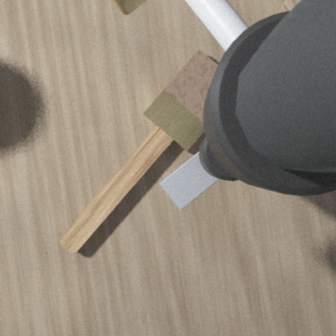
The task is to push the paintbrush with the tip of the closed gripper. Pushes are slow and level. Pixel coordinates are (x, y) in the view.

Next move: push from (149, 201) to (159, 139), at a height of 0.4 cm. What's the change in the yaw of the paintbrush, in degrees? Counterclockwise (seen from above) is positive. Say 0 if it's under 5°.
-10
